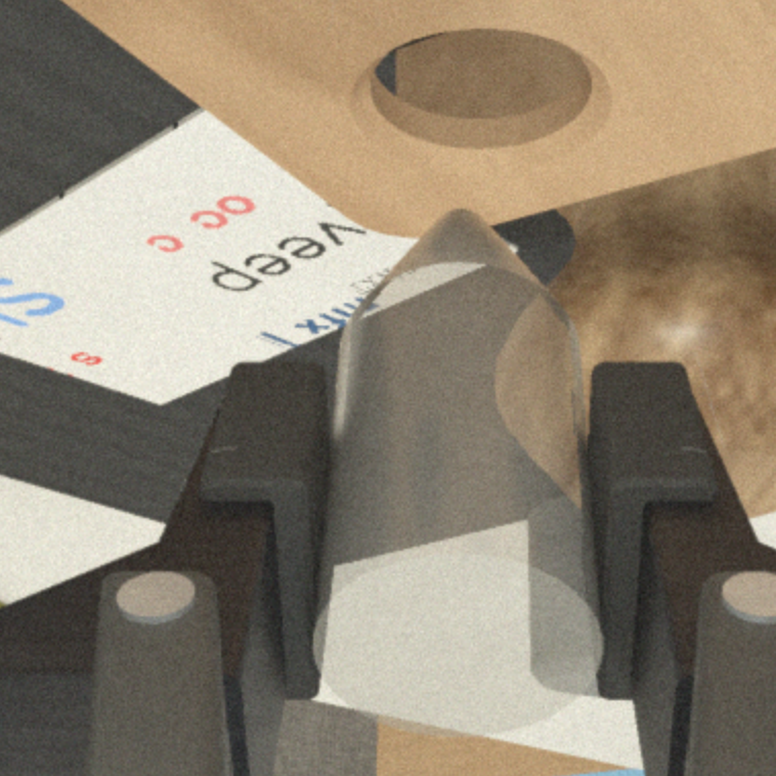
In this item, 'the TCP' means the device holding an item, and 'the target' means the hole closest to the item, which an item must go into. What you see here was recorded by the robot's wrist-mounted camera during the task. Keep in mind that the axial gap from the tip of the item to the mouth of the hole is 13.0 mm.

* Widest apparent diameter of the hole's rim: 222 px
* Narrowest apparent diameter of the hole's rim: 123 px
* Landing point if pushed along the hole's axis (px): (460, 111)
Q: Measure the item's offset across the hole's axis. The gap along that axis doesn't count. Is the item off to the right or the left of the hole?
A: It's off to the left.
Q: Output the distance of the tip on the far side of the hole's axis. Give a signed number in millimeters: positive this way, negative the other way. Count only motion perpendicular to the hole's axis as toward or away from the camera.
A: 0.7
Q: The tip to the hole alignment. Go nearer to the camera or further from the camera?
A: Nearer
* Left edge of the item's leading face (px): (433, 232)
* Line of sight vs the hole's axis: 58°
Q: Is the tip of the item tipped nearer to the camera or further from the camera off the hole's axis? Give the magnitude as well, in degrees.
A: Further, 26°
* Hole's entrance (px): (481, 107)
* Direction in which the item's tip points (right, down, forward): [0.01, -0.72, 0.70]
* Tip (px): (460, 231)
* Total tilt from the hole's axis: 26°
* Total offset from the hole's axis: 2.1 mm
